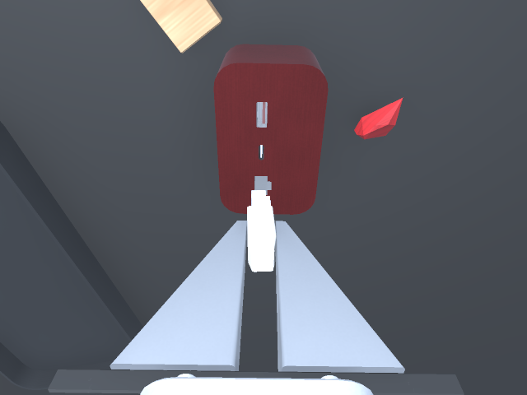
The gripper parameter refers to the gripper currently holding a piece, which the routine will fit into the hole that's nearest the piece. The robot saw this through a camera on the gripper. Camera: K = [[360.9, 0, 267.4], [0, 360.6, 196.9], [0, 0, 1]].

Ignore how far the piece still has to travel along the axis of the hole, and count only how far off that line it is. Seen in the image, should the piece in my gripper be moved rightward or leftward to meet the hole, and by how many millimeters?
Rightward, 1.1 mm

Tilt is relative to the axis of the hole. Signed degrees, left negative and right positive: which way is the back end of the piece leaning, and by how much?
+4°

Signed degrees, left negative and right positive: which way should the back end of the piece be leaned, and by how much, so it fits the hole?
-4°

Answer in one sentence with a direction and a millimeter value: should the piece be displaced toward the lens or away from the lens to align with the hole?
It should be displaced 4.1 mm away from the lens.
